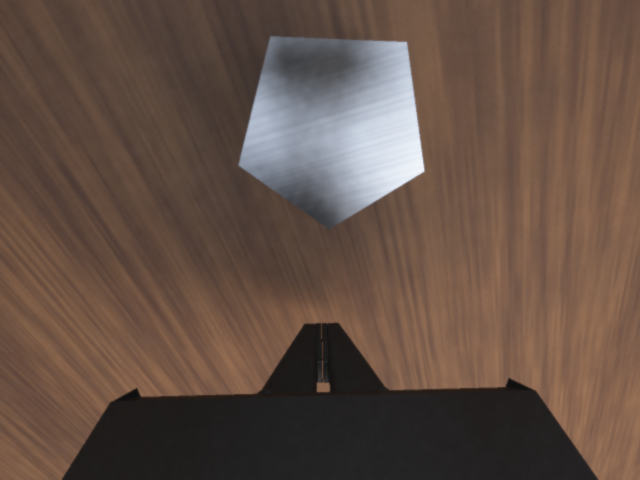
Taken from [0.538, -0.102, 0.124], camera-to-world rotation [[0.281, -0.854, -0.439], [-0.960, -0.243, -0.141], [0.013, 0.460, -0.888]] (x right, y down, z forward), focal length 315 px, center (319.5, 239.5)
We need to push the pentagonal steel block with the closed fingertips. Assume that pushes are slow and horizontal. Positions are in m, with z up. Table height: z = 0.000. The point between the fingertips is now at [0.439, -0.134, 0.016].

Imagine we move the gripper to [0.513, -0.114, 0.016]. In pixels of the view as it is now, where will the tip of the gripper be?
[327, 165]

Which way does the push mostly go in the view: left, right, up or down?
up

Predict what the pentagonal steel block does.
It slides along with almost no turn.
